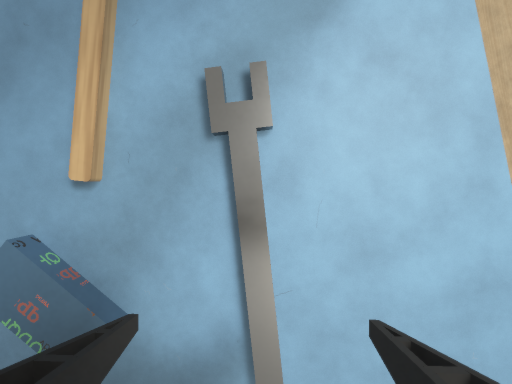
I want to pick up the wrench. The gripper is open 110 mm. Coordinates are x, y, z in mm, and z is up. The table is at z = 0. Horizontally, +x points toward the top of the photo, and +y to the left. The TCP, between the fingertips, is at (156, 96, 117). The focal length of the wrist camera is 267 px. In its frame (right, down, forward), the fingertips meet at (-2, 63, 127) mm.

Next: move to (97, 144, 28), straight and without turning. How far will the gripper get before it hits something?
All the way

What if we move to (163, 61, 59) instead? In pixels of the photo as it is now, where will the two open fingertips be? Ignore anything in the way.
(227, 269) and (388, 272)

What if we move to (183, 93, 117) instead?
(143, 265) and (375, 269)

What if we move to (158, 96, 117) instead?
(138, 317) and (368, 323)

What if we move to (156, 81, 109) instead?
(175, 314) and (394, 320)

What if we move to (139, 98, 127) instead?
(124, 371) and (374, 378)

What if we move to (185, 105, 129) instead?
(103, 269) and (359, 274)

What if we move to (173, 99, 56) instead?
(174, 254) and (330, 257)

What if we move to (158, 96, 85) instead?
(163, 290) and (347, 294)
